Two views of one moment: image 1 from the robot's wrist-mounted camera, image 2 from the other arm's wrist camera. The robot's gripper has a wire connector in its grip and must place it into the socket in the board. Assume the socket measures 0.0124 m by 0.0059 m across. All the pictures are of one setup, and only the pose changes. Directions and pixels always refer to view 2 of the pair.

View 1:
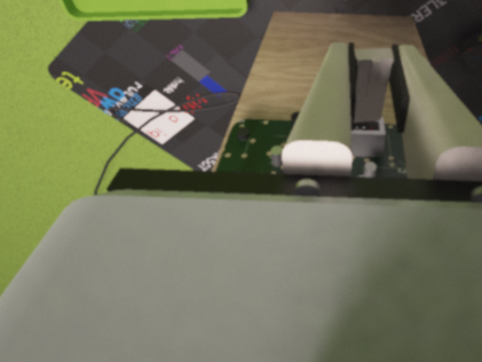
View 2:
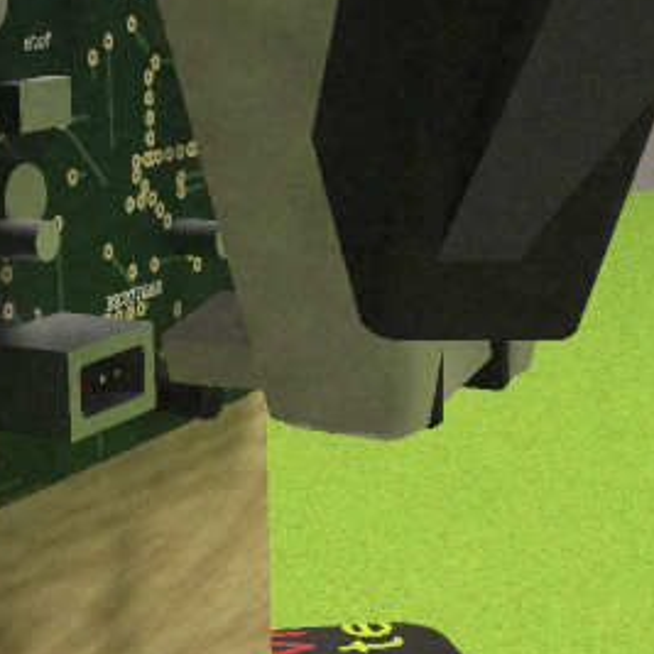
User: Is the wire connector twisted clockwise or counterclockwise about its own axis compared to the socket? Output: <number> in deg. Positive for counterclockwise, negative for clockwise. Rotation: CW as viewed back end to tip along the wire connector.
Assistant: 13.0
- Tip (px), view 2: (194, 335)
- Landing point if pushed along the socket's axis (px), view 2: (116, 326)

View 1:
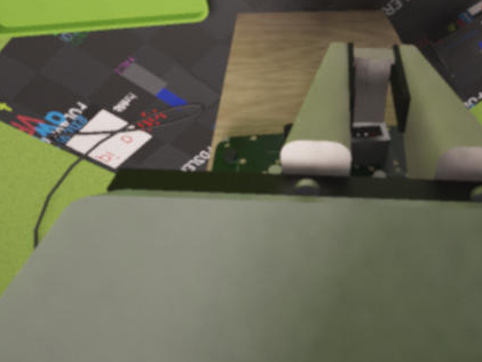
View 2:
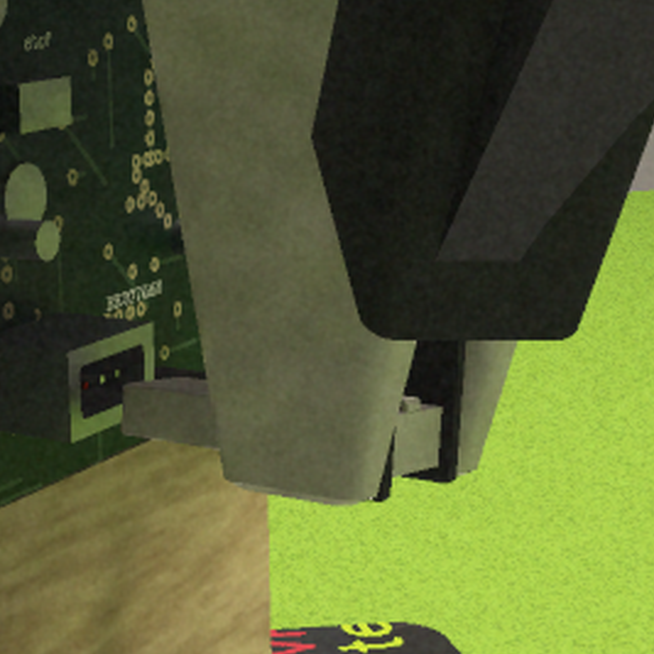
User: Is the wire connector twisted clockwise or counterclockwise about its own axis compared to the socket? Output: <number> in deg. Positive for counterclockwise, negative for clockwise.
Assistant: -9.3
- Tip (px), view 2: (151, 404)
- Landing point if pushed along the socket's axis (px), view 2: (112, 399)
